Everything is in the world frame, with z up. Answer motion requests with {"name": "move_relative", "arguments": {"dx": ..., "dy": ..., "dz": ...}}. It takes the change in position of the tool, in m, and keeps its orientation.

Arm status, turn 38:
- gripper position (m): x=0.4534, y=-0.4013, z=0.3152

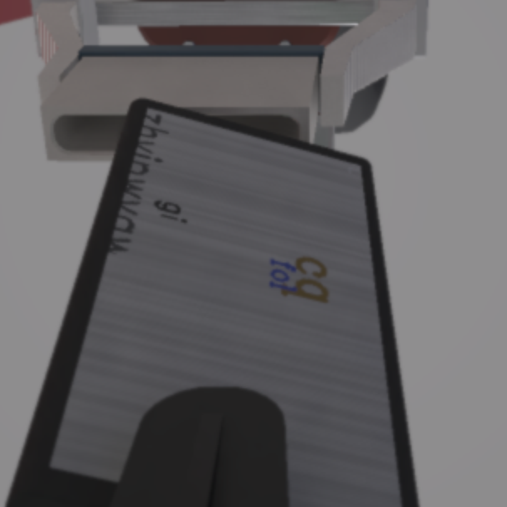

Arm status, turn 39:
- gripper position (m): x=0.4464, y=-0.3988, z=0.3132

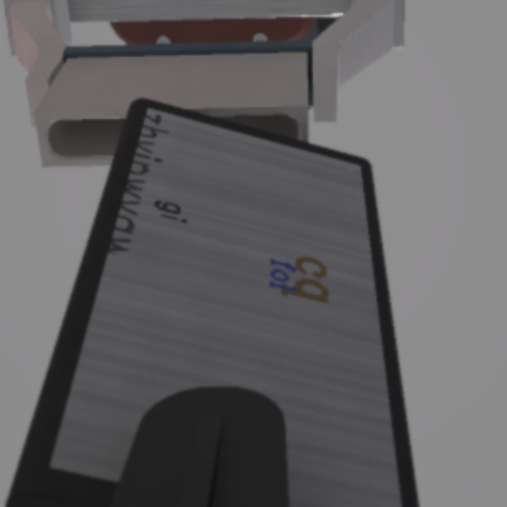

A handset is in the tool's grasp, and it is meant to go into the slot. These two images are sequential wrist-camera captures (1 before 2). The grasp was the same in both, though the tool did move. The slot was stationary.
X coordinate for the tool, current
0.4464
